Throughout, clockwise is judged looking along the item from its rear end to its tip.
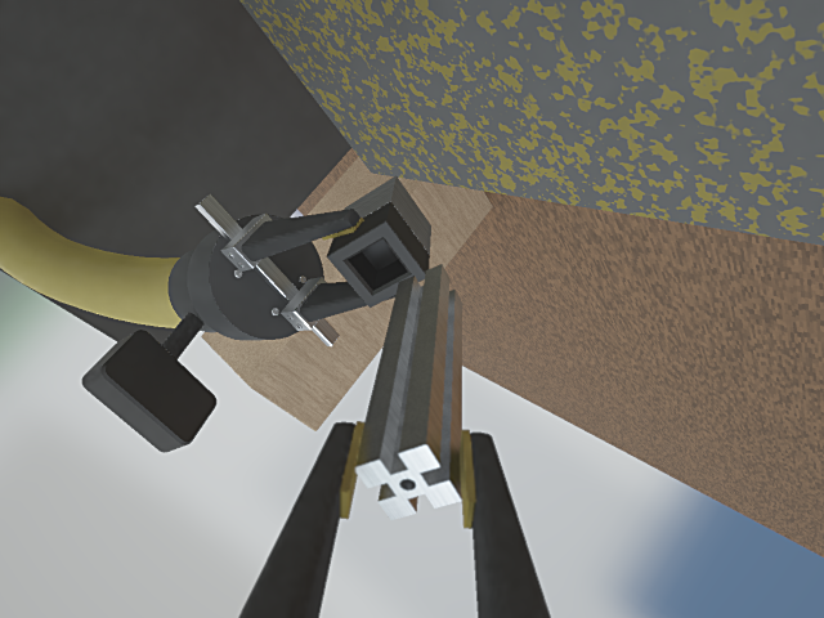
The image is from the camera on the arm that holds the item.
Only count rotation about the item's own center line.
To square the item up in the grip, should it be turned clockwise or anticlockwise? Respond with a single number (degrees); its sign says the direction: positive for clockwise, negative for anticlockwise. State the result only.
+30.0
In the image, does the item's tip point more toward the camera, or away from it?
Away
